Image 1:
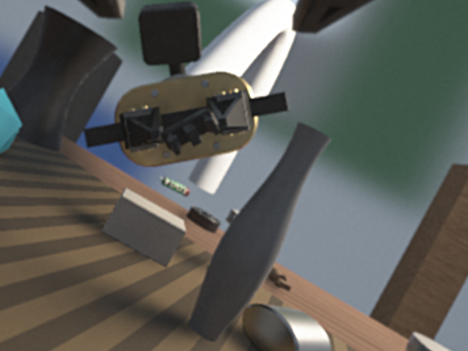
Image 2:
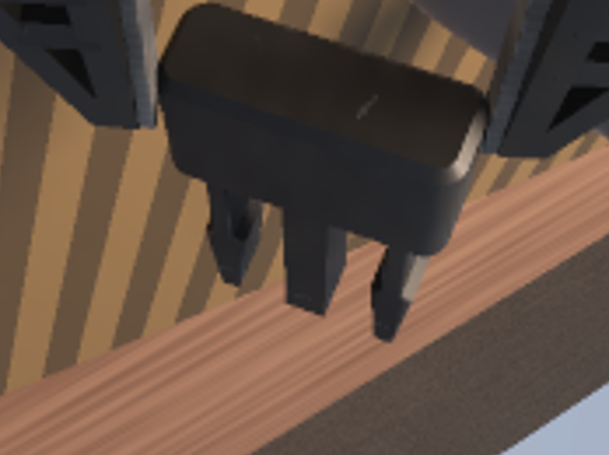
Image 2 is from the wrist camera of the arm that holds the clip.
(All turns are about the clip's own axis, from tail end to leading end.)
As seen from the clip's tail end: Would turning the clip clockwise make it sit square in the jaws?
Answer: No

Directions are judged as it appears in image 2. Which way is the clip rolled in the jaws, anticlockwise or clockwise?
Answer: Clockwise

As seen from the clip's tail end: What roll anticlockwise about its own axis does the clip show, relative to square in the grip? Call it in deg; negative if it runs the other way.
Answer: -17

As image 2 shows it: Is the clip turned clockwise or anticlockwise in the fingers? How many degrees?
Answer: Clockwise, 17 deg
